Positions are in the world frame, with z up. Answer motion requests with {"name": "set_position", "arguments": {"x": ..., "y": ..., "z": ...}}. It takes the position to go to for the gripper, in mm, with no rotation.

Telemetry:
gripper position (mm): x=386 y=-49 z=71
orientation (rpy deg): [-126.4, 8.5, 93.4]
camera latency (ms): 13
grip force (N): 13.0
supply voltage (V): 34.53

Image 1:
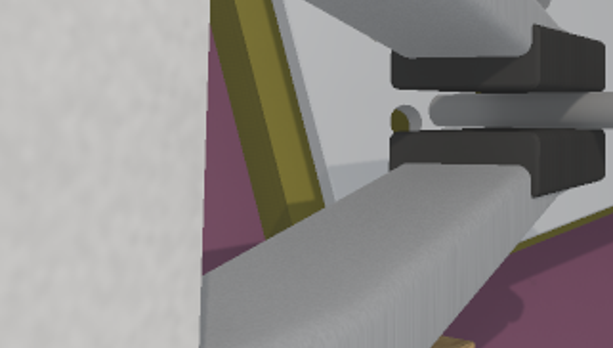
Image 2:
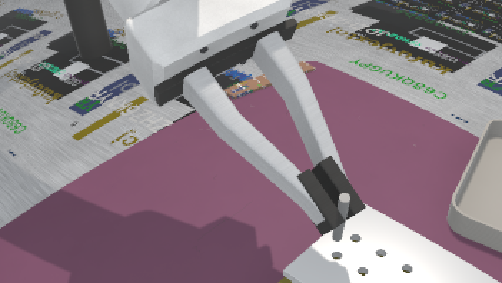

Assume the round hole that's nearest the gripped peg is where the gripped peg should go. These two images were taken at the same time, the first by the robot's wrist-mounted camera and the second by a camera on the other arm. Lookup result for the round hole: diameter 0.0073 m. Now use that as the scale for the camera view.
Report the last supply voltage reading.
34.53 V

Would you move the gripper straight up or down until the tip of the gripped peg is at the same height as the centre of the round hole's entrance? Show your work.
Now at x=386 y=-49 z=71
Move by x=0 y=0 z=-17
x: 386 + 0 = 386
y: -49 + 0 = -49
z: 71 - 17 = 54
=> {"name": "set_position", "arguments": {"x": 386, "y": -49, "z": 54}}
